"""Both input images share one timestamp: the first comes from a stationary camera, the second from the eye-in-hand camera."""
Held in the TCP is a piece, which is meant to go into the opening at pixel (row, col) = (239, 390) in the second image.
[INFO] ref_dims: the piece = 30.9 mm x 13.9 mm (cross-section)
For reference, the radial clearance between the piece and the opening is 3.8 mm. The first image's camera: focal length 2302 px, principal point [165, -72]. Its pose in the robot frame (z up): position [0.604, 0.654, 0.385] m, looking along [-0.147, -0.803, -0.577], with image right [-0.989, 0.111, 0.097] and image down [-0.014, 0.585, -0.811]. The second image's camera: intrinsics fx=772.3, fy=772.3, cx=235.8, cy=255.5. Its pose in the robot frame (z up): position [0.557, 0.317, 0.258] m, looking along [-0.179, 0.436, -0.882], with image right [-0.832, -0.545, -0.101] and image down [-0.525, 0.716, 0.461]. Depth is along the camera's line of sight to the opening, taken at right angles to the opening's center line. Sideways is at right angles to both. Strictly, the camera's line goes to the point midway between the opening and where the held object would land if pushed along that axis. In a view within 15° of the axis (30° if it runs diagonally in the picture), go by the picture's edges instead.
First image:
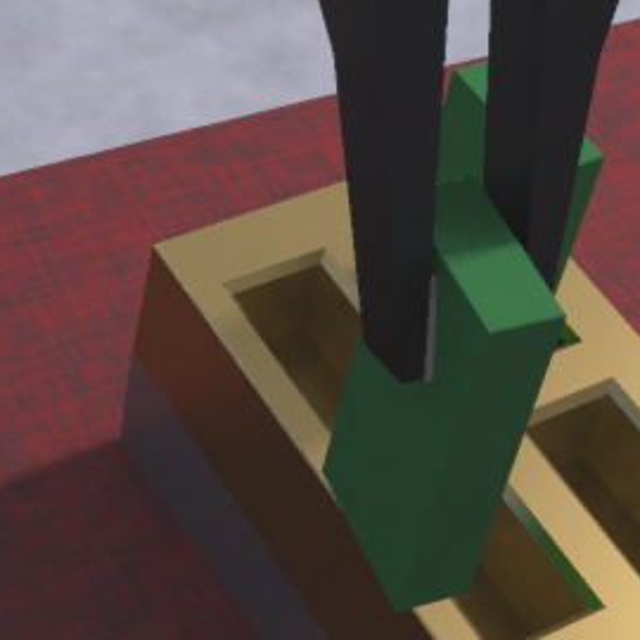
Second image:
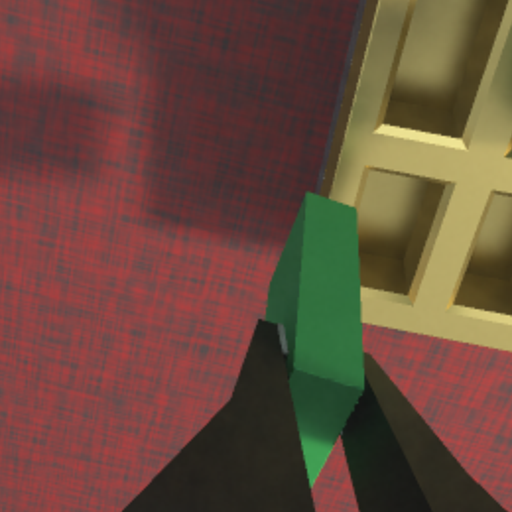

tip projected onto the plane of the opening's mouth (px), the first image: [376, 580]
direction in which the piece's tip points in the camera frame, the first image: [-0.13, 0.77, 0.62]
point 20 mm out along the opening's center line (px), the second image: [394, 276]
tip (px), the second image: [311, 246]
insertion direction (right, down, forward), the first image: [-0.13, 0.77, 0.63]
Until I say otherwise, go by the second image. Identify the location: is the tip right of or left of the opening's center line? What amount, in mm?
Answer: left, 21.9 mm
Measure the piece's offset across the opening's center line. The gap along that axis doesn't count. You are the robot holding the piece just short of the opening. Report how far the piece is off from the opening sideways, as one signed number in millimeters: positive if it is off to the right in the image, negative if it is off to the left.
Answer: -21.9 mm
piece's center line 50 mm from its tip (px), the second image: [304, 363]
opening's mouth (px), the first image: [482, 541]
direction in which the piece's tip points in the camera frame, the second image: [0.11, -0.52, 0.85]
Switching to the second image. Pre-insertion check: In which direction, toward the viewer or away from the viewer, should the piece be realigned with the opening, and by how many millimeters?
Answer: Away from the viewer, 7.0 mm
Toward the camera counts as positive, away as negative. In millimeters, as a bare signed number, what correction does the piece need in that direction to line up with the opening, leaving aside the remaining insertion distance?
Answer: -7.0
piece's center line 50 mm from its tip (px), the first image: [451, 344]
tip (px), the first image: [392, 531]
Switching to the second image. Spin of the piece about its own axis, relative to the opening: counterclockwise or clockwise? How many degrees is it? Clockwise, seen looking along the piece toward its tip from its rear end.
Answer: clockwise, 8.2°
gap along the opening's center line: 14.6 mm
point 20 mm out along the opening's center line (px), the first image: [506, 474]
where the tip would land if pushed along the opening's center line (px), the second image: [313, 220]
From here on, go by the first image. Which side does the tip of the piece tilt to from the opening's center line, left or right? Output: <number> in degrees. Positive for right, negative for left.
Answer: 0.3
